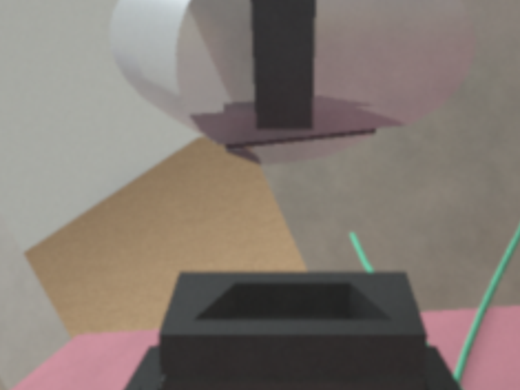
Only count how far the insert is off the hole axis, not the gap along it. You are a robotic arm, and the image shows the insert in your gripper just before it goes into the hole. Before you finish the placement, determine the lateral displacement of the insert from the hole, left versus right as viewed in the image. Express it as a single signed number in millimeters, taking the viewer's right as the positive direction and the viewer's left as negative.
-1 mm

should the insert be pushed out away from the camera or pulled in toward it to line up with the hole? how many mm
pulled in toward the camera, 6 mm
